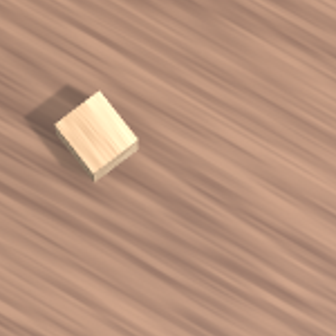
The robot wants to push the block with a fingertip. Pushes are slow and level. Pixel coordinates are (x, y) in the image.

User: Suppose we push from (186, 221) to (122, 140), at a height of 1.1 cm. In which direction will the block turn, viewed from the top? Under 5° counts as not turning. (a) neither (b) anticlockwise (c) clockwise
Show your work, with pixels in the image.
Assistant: In the image, it goes mostly up.
The center of mass is at (96, 137).
The push's line passes right of the center of mass.
Pushing up, right of the center of mass, turns it counterclockwise.
Answer: b
